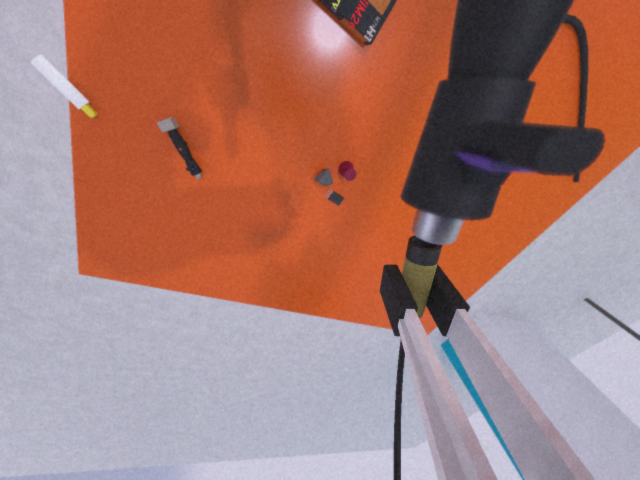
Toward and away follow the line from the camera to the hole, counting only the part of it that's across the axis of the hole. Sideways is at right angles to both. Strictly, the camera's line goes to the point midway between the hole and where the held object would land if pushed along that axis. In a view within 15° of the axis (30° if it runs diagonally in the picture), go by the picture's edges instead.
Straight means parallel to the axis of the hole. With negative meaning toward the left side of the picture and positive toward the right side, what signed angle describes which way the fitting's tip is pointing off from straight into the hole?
-4.0°
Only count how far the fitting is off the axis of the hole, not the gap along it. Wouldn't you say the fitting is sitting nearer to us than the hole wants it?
Yes
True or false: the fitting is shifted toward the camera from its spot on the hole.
True
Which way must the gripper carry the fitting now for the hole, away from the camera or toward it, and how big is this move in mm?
Away from the camera, 46 mm.
